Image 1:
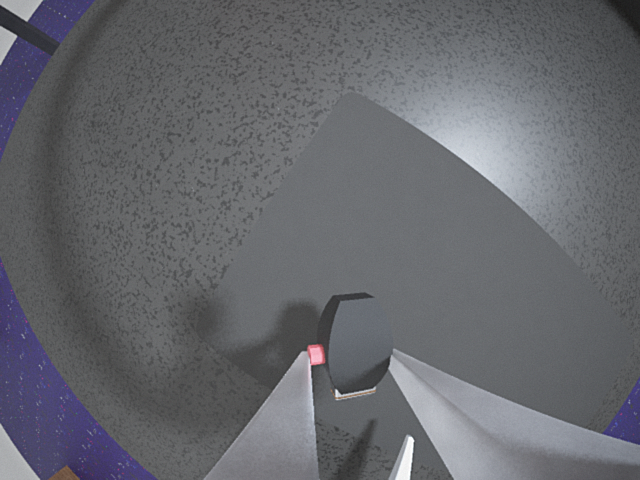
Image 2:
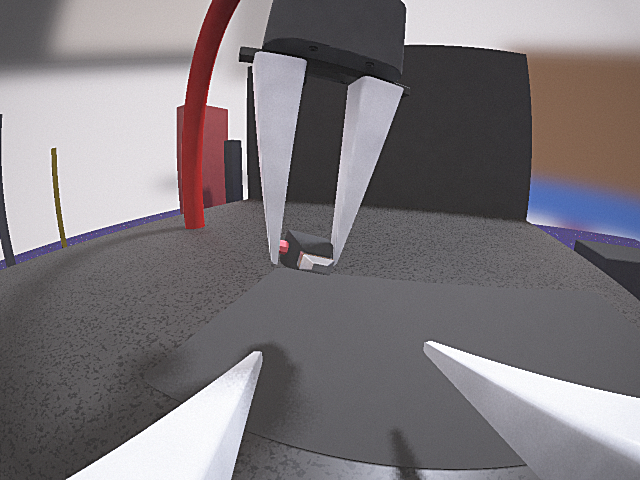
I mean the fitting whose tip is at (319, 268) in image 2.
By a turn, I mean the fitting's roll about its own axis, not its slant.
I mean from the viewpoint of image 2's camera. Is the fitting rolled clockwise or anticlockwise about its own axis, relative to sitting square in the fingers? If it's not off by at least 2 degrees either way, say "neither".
Clockwise

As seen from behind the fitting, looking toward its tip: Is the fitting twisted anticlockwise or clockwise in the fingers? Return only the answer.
Anticlockwise
